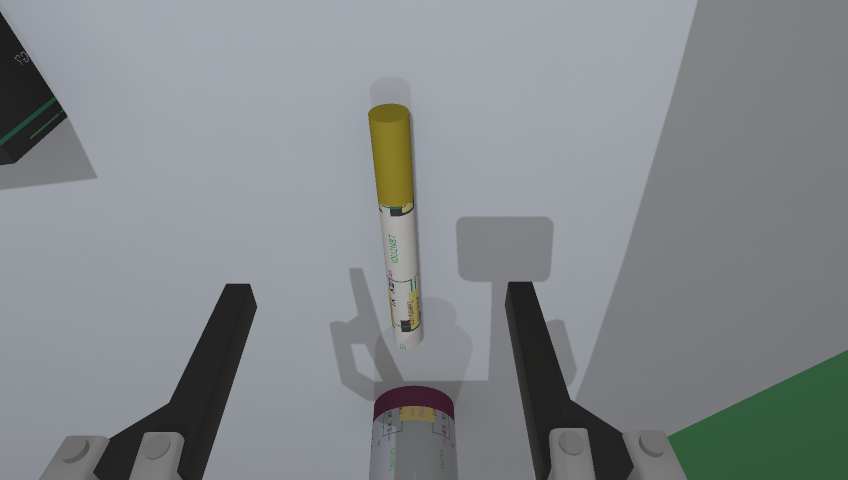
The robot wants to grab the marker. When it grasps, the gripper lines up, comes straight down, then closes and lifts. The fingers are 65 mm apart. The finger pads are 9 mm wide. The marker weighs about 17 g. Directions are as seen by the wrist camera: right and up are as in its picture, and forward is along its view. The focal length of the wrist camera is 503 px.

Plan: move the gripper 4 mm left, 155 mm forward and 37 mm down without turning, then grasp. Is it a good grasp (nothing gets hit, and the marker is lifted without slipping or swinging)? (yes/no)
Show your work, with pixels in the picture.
Open fingertips: [340, 331] and [455, 330]
Their height above the table: 8 mm
Way in: clear.
The fingers overlap it by 8 mm from their tips.
Width at the pads: 15 mm
Once gripped, the pads press on it head-on.
Weight: about 17 g
Center of mass: [399, 246], 64 mm horizontally from the middle of where it's gripped
The pads can hold that.
Answer: yes

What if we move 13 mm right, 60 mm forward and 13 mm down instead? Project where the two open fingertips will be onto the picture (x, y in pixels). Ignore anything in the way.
[341, 311] and [513, 310]

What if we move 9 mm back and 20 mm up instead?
[241, 216] and [512, 214]

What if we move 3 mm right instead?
[263, 295] and [516, 294]
